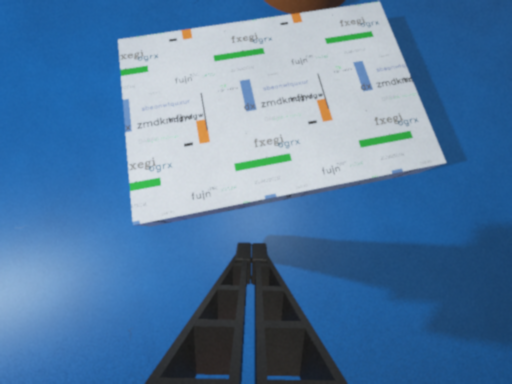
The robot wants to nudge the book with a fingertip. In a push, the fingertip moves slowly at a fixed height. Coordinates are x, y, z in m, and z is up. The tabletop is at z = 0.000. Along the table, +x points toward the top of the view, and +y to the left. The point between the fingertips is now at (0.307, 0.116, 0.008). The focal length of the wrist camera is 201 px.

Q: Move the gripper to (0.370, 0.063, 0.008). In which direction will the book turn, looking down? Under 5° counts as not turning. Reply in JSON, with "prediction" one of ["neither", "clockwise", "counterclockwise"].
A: {"prediction": "counterclockwise"}
